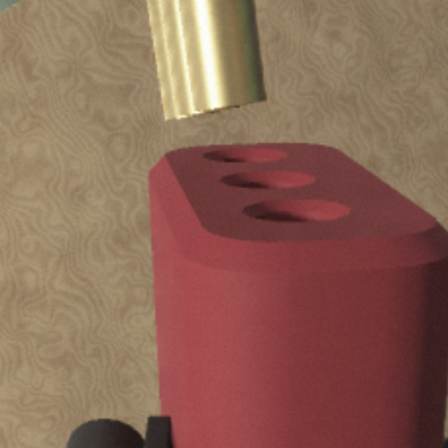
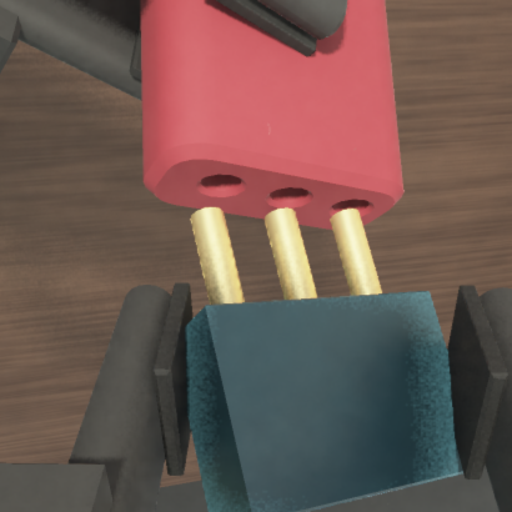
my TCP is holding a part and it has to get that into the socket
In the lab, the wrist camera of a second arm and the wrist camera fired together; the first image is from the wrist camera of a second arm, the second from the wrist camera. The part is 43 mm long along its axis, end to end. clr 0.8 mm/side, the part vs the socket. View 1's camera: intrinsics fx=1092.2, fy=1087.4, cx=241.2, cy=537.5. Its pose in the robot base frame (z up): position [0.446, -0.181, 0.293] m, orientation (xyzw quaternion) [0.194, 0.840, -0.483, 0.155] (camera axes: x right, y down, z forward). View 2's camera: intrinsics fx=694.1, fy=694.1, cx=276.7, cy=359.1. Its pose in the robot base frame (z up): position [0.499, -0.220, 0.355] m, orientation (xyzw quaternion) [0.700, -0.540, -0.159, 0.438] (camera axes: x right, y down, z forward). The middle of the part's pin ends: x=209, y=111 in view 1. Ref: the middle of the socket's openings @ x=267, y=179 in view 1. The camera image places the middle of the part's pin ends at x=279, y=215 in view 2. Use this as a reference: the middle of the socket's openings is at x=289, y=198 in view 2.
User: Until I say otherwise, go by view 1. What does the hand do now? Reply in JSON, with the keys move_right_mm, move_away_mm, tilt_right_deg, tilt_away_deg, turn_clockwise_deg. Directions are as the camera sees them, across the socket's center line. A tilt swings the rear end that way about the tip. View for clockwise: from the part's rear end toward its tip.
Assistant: {"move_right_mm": 4.4, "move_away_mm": 5.6, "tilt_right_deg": 7, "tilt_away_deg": -8, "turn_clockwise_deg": 0}
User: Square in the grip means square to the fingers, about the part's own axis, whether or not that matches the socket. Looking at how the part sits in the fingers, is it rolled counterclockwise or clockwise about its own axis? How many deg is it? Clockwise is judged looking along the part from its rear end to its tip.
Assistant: clockwise, 28°
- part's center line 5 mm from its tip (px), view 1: x=199, y=38
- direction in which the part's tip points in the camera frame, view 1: [0.14, 0.93, 0.35]
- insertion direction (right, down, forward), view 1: [0.01, 0.88, 0.48]
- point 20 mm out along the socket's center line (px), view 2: x=296, y=317
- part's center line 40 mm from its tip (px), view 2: x=347, y=476
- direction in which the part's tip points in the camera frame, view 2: [-0.23, -0.95, 0.22]
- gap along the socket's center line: 5.9 mm
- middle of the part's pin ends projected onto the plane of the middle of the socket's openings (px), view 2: x=277, y=179
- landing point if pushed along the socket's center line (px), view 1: x=211, y=194
